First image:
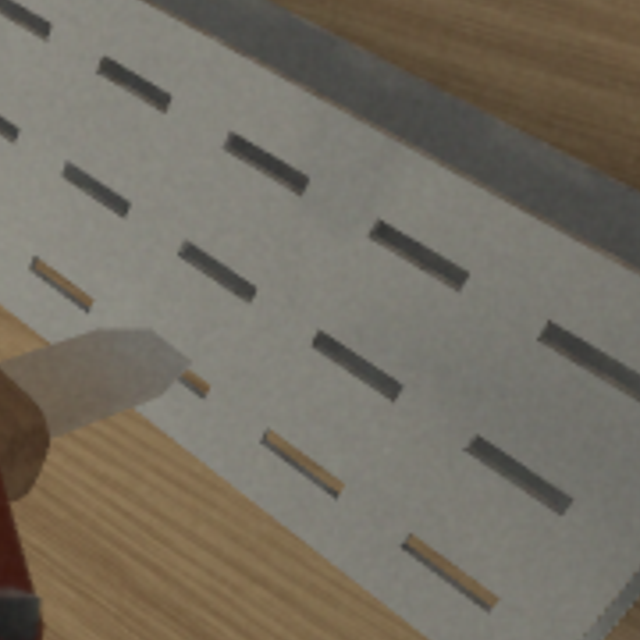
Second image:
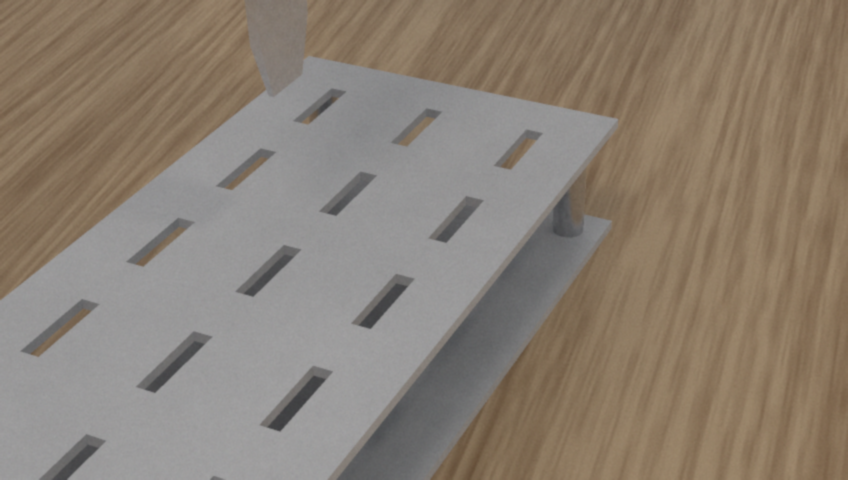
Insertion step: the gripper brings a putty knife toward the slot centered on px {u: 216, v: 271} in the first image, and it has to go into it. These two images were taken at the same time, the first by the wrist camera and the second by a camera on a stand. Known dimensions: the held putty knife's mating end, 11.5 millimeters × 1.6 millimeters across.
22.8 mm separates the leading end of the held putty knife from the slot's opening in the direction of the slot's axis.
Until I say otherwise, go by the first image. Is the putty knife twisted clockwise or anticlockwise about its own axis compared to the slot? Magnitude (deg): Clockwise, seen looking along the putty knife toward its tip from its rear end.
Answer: 2 deg clockwise
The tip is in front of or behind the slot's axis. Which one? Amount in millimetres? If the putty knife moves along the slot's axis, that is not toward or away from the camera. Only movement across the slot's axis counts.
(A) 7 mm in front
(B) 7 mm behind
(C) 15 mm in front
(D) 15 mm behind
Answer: A
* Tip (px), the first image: x=169, y=347
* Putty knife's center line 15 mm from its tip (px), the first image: x=88, y=376
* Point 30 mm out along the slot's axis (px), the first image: x=70, y=329
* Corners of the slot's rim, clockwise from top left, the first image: x=184, y=238, x=258, y=287, x=250, y=304, x=177, y=255
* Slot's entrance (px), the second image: x=269, y=270
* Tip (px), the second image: x=285, y=85
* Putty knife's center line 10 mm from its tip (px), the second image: x=277, y=14
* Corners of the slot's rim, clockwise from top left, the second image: x=234, y=291, x=283, y=244, x=301, y=249, x=253, y=296
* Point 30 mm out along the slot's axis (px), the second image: x=254, y=65
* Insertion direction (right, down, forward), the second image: [0.01, 0.85, 0.53]
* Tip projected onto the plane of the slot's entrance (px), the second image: x=294, y=233
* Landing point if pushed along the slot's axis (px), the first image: x=278, y=300
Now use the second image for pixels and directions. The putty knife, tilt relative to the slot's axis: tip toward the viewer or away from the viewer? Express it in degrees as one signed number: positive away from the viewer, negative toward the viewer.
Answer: 0
